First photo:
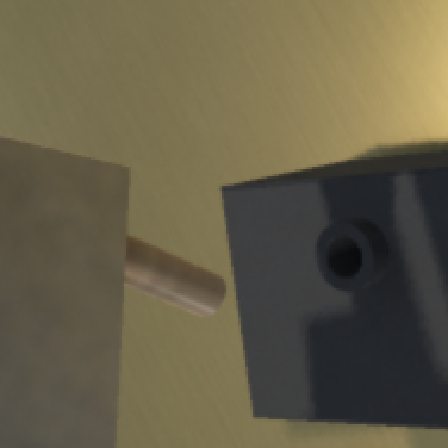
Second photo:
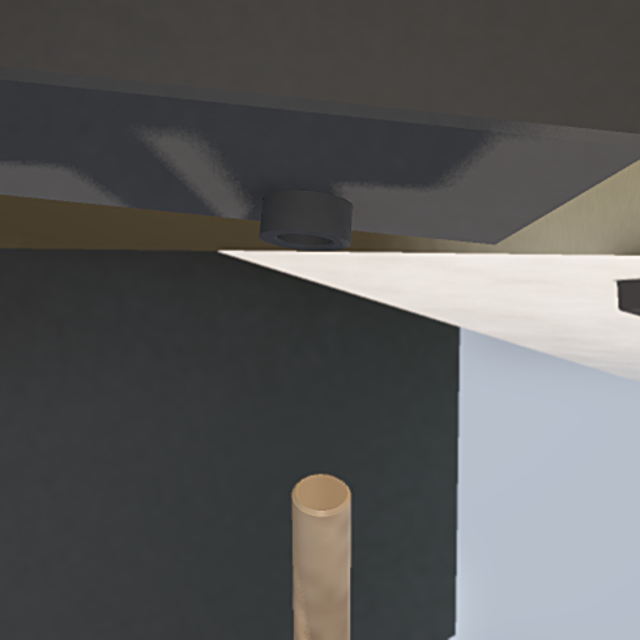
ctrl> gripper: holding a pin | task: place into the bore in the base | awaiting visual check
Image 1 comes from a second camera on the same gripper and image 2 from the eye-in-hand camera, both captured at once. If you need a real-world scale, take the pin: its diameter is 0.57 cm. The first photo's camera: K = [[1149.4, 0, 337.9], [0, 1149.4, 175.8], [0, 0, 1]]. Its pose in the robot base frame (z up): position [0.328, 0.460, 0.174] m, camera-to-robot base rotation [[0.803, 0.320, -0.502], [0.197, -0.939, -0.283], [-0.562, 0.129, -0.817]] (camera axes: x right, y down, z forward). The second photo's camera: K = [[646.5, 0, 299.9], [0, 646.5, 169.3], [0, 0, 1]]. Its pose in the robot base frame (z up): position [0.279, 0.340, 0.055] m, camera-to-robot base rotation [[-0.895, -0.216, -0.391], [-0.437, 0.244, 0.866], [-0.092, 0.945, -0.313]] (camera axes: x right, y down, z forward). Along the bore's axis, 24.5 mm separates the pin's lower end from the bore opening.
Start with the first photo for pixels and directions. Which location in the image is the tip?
(211, 296)
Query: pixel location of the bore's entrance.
(343, 257)
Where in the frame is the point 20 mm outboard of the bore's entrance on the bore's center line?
(257, 286)
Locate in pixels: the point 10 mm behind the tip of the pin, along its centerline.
(152, 270)
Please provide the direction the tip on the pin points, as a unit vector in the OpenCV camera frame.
[0.64, 0.38, 0.67]
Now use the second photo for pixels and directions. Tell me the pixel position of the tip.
(321, 491)
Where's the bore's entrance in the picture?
(304, 241)
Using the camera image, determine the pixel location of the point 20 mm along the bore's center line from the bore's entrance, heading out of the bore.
(286, 437)
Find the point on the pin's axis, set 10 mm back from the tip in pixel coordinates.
(321, 578)
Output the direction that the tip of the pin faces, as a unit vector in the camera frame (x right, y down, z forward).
[-0.01, -0.98, -0.21]
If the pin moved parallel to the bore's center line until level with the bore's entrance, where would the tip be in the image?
(339, 244)
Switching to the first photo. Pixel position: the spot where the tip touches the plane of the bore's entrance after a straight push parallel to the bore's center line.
(322, 260)
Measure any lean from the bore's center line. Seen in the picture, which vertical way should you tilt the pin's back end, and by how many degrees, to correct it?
Down, 31°
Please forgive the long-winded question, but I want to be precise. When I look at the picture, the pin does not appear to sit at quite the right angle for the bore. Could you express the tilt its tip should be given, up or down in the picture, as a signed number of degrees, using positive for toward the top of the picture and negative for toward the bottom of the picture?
+31°
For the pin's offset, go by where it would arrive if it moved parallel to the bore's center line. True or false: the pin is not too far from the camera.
False
